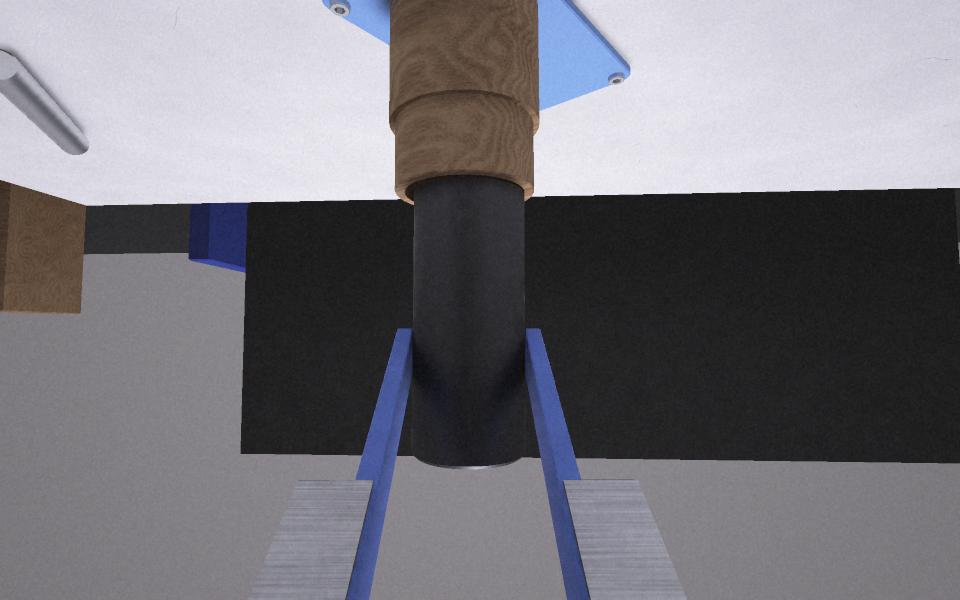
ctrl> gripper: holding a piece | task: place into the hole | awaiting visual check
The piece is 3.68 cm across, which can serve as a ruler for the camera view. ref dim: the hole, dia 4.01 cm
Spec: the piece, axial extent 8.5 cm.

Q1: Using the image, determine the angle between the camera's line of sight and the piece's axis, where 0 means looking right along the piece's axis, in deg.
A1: 73 degrees

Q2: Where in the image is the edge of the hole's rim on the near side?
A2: (464, 174)

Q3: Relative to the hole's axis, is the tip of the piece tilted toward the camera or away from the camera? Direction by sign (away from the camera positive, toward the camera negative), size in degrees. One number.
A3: 0

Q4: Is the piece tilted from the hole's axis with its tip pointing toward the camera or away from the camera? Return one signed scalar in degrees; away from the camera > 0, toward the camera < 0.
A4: 0

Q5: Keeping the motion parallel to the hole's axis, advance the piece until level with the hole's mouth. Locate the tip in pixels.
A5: (469, 194)

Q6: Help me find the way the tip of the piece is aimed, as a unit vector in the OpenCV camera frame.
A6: [0.00, -1.00, 0.06]

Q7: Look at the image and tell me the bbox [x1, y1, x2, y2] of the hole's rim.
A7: [404, 174, 524, 209]

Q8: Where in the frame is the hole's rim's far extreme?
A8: (465, 210)

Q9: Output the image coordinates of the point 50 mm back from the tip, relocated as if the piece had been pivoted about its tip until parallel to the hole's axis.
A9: (469, 344)

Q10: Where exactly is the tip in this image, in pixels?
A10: (469, 195)

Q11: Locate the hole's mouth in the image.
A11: (464, 194)

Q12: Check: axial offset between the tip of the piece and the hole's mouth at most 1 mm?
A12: Yes
